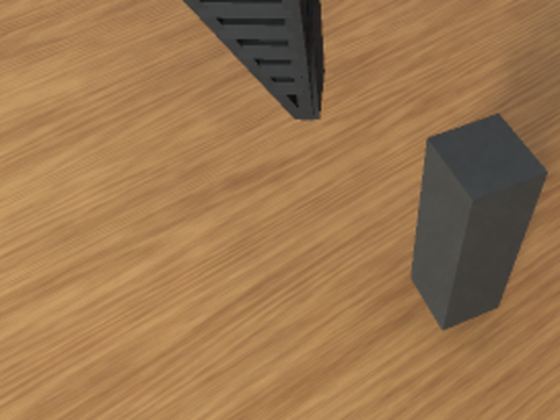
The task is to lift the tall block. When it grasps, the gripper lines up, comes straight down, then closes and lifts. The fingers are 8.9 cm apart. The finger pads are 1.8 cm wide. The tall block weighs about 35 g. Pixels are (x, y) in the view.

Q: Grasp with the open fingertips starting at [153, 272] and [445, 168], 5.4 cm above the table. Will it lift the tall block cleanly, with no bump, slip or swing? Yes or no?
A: No
